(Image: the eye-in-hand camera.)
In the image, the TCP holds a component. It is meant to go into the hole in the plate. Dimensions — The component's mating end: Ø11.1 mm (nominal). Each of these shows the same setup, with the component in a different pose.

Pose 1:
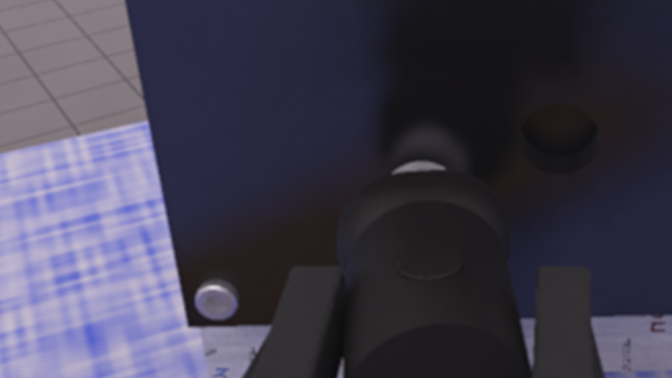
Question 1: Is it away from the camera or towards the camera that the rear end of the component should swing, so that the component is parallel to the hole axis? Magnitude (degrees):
7° away
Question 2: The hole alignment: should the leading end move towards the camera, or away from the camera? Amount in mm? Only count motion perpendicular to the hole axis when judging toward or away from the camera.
10.5 mm towards
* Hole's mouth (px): (559, 139)

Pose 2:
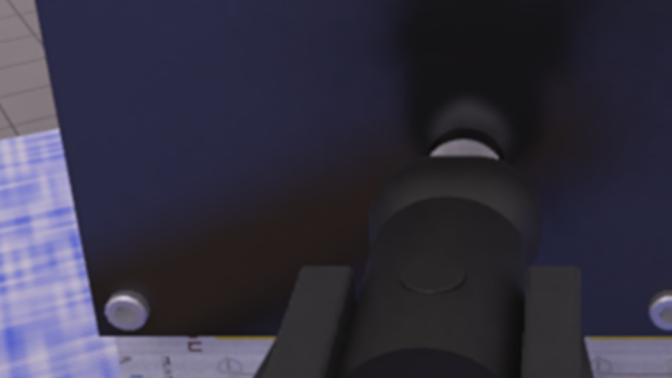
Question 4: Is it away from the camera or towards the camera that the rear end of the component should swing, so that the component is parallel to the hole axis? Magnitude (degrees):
0°
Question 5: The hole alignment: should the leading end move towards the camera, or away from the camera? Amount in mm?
0.0 mm
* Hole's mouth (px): (466, 162)

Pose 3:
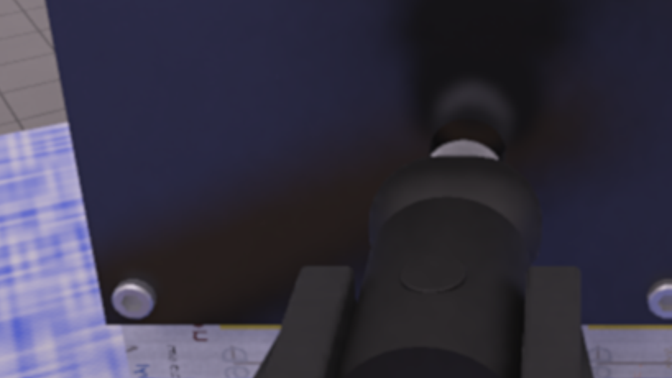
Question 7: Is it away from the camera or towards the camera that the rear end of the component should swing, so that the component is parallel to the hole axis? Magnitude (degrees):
0°
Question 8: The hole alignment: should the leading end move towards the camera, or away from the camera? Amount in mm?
0.0 mm
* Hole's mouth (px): (467, 153)

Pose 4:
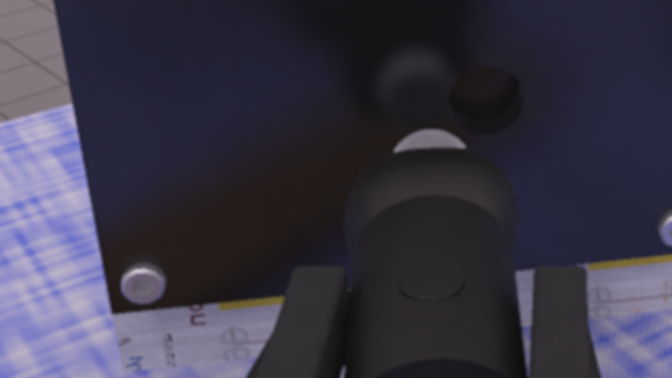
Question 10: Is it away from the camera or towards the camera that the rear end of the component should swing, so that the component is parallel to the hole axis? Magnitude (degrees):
2° towards
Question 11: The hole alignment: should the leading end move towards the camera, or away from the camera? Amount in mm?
2.2 mm towards
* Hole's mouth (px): (486, 101)

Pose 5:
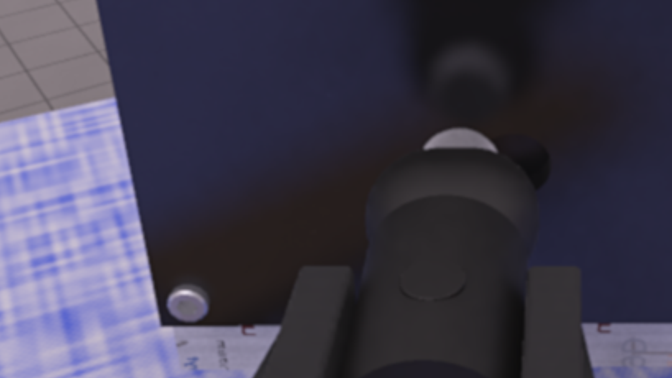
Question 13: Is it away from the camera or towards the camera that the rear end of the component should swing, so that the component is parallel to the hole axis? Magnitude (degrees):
0°
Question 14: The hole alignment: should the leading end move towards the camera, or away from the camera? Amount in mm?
6.1 mm away
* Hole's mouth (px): (513, 165)

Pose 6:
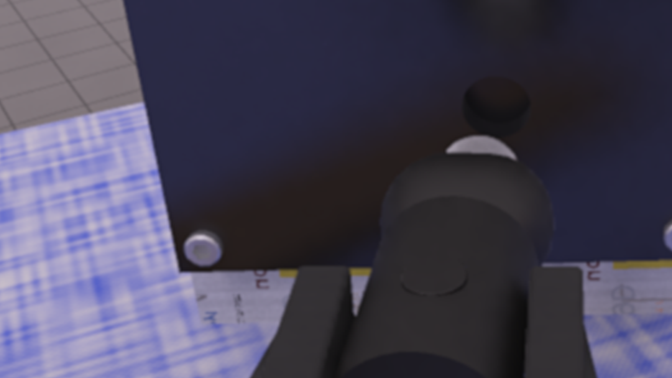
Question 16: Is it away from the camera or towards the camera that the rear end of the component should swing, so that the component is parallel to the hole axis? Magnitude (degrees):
1° towards
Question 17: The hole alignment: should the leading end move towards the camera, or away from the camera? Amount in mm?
4.2 mm away
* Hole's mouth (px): (496, 107)

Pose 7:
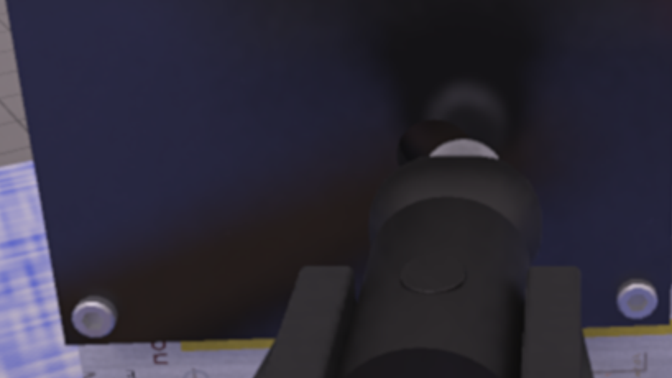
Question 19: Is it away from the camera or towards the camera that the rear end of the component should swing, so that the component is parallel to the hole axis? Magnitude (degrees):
4° towards
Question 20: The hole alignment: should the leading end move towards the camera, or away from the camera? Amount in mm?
0.8 mm away
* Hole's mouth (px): (435, 154)

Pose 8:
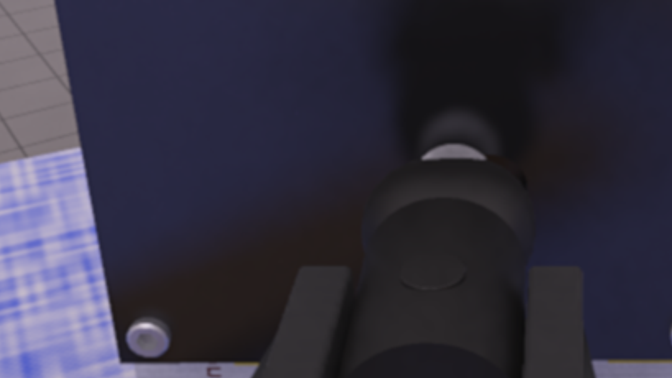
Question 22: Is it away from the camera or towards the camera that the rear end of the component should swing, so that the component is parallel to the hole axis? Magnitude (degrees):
1° away
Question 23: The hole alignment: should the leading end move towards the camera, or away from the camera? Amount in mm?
2.3 mm away
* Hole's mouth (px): (489, 188)
